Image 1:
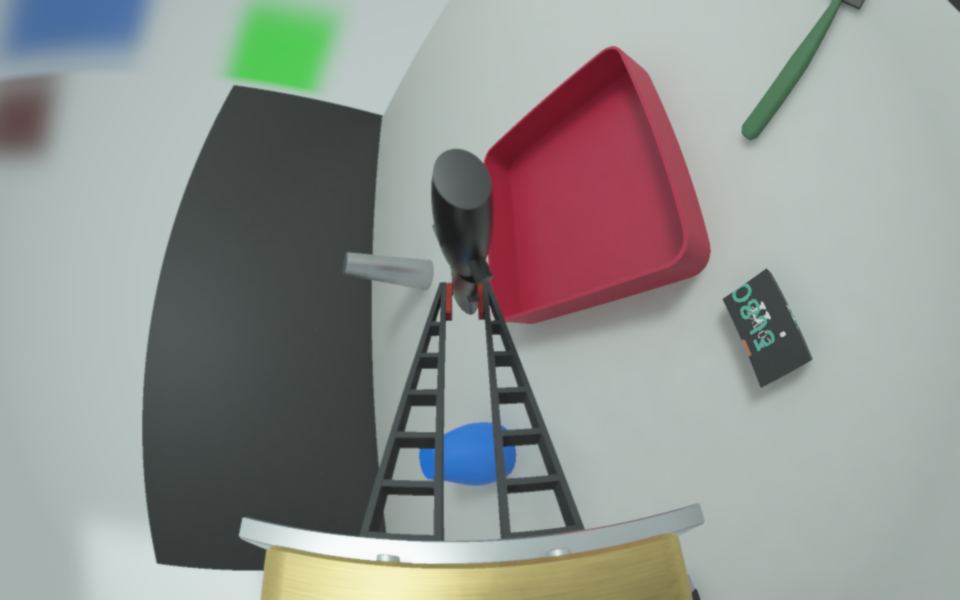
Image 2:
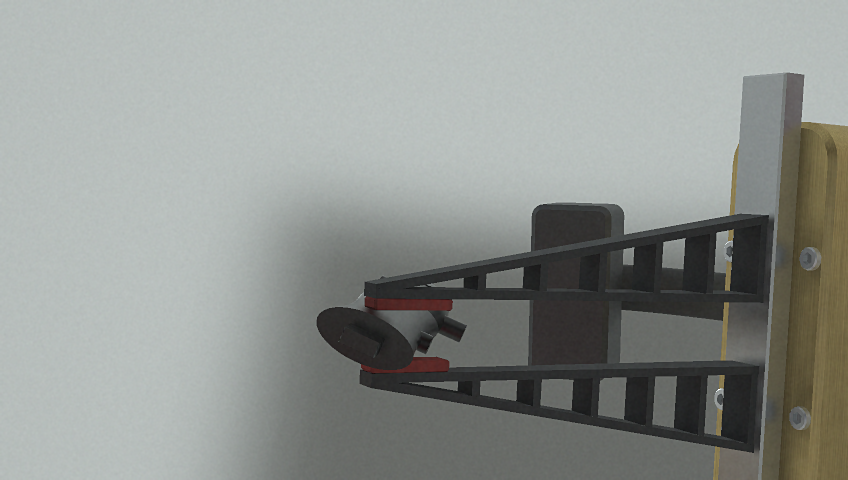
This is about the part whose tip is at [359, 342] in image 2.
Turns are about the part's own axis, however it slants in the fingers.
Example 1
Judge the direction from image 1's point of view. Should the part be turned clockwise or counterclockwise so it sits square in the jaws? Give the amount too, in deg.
Clockwise, 21 degrees

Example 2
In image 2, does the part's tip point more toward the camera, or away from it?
Toward

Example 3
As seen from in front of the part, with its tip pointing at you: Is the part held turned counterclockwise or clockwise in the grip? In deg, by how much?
Clockwise, 21 degrees

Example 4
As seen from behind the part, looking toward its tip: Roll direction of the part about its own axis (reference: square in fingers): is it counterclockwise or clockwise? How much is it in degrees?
Counterclockwise, 21 degrees
